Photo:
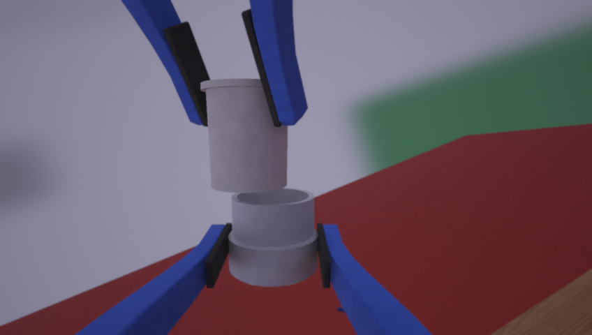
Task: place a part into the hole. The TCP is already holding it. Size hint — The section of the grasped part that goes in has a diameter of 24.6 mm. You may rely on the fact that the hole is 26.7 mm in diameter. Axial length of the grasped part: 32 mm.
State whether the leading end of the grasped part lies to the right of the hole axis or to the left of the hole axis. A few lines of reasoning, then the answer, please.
Leading end at (249, 185), hole at (273, 195)
Gap along the axis ≈ 6.2 mm
Pushed straight in, it lands at (250, 203)
Its miss has a component of 23.3 px left
Scale that way ≈ 2.85 px/mm
Offset = 23.3 / 2.85 = 8.2 mm
Final answer: Left

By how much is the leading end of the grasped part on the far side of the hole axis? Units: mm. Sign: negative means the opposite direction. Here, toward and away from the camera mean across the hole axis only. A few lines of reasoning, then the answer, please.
Leading end at (249, 185), hole at (273, 195)
Gap along the axis ≈ 6.2 mm
Pushed straight in, it lands at (250, 203)
Its miss has a component of 7.4 px to the near side
Scale that way ≈ 0.65 px/mm
Offset = 7.4 / 0.65 = 11.4 mm
Final answer: -11.4
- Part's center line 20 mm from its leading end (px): (248, 124)
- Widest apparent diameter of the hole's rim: 72 px
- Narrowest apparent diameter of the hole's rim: 16 px
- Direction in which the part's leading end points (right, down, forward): [0.00, 0.99, 0.13]
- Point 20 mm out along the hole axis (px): (272, 141)
